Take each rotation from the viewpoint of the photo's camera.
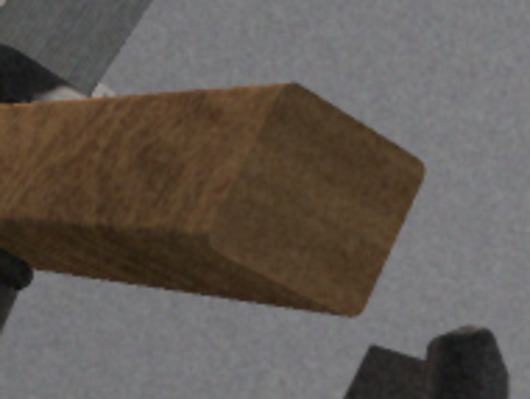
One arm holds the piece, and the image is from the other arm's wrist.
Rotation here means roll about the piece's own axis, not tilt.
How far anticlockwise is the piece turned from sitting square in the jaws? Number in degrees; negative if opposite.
4

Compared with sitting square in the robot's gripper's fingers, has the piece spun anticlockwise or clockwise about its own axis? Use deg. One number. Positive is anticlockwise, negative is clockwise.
4

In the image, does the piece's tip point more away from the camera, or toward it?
Toward
